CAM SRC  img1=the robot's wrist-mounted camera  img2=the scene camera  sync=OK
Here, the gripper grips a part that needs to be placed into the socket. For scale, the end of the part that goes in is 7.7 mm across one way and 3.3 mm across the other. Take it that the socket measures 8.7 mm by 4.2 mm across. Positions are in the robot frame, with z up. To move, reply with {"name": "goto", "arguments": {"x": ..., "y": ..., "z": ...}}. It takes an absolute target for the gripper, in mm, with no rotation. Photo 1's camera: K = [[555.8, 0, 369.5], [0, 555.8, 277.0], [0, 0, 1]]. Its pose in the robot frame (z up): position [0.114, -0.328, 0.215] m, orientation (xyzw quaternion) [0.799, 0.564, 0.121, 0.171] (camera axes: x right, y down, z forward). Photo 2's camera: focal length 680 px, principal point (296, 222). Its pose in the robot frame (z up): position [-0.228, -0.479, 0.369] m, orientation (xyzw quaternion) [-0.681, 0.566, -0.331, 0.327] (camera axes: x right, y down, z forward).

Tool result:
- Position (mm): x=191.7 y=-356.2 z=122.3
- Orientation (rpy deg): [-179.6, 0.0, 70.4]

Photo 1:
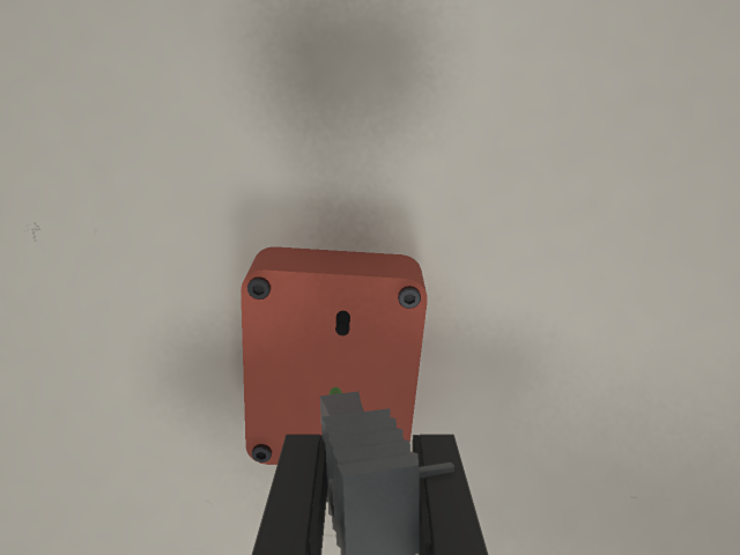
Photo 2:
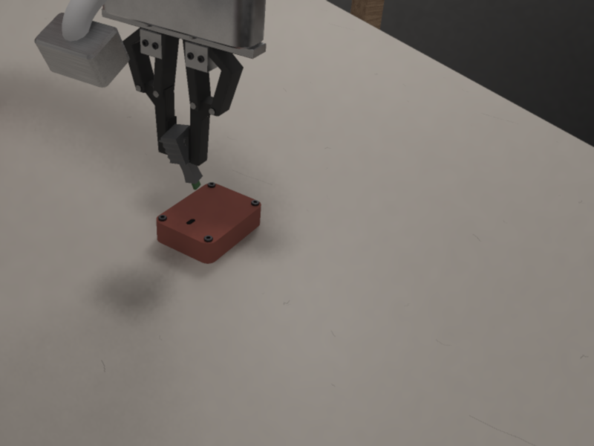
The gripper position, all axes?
x=191.7 y=-356.2 z=122.3
